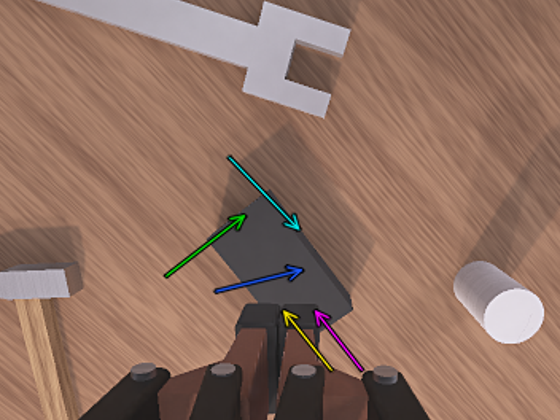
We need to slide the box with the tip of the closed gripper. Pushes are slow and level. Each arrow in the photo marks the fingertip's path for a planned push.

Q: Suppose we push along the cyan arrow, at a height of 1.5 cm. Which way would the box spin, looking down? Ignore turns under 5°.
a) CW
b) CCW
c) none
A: a
